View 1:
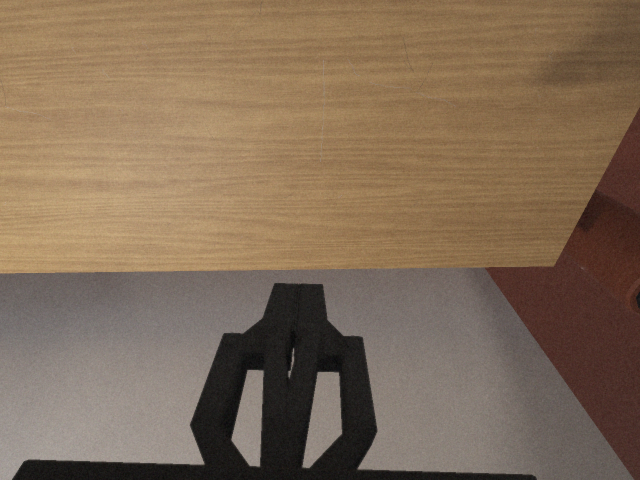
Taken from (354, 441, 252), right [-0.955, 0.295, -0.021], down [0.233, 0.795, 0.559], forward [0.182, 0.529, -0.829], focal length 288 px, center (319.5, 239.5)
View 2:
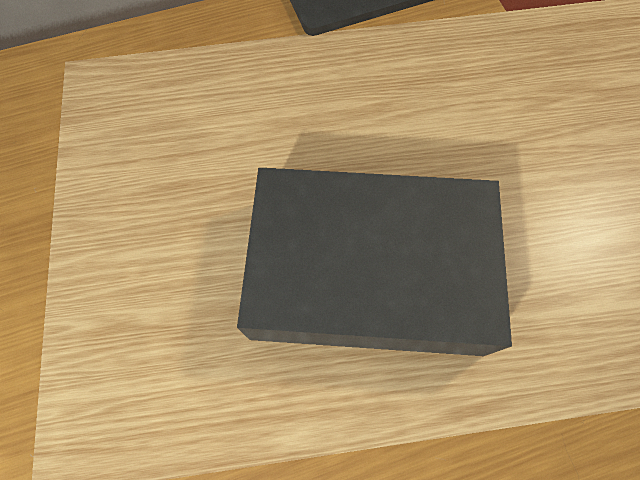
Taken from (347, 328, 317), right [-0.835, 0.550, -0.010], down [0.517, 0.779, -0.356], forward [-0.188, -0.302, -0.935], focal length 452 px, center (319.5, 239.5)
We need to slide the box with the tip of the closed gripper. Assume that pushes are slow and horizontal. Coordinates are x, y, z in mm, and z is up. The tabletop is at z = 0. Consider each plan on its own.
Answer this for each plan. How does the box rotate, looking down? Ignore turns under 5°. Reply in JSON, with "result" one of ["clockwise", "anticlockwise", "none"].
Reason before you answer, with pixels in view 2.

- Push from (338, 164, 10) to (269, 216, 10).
Center of mass: (371, 262)
Path: (213, 208) to (328, 215)
Looking along the push, its line passes 39 mm left of the center of mass.
Pushing on the left turns it clockwise.
Answer: {"result": "clockwise"}

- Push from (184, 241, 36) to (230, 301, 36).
Center of mass: (371, 262)
Path: (447, 166) to (451, 268)
Looking along the push, its line passes 51 mm left of the center of mass.
Pushing on the left turns it clockwise.
Answer: {"result": "clockwise"}
